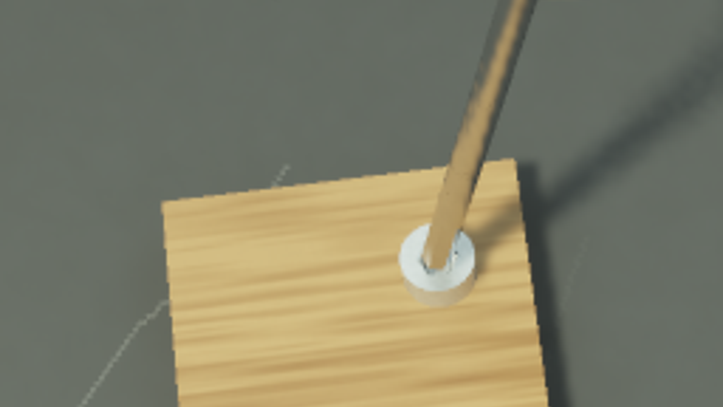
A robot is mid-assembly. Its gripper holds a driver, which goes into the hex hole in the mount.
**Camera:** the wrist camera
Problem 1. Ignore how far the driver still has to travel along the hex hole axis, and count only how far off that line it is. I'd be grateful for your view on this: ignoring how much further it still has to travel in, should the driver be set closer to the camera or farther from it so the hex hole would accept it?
farther
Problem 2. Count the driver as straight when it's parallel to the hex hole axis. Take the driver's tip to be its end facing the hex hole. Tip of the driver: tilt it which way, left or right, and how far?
13° to the right
